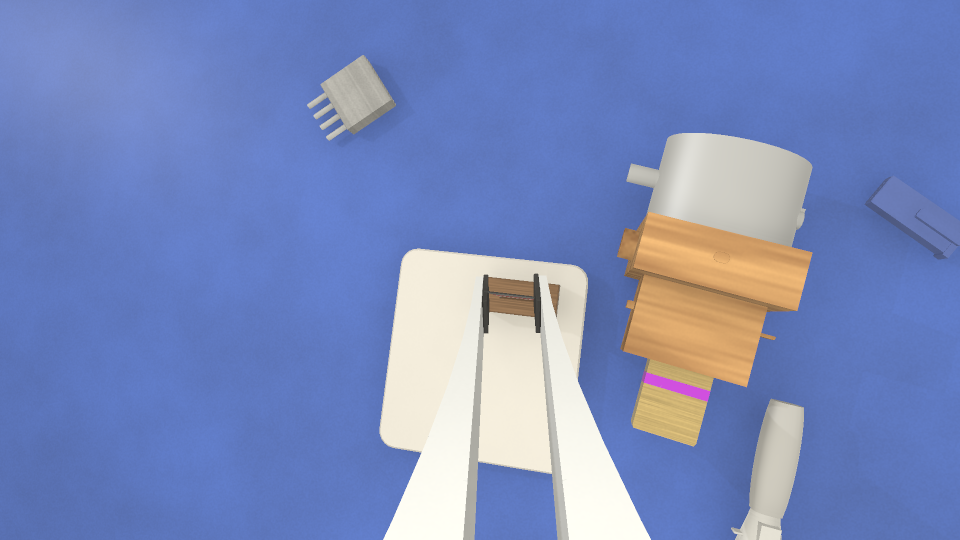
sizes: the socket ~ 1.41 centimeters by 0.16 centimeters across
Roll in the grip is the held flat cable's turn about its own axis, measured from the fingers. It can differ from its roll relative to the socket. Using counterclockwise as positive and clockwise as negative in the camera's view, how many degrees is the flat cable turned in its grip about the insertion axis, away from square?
-8°
